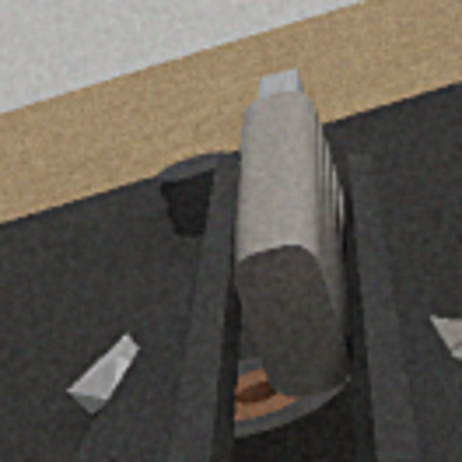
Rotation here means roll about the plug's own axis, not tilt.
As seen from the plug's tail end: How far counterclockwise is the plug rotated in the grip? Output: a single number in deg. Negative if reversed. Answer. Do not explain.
17
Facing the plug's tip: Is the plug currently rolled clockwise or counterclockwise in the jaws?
Clockwise
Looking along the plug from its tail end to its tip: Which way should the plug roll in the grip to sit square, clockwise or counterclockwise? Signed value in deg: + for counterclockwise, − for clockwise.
-17
